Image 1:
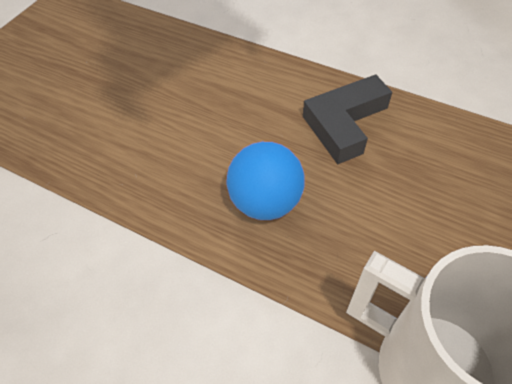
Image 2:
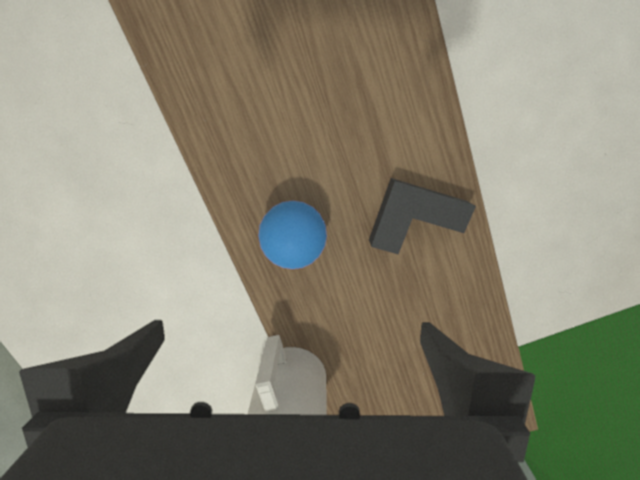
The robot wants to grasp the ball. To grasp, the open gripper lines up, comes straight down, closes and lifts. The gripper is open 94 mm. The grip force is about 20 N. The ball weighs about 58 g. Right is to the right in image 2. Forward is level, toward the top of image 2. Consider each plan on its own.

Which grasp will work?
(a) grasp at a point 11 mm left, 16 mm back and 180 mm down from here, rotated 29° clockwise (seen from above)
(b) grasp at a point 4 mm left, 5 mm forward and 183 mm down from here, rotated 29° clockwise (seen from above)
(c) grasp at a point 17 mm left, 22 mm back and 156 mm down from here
(a)
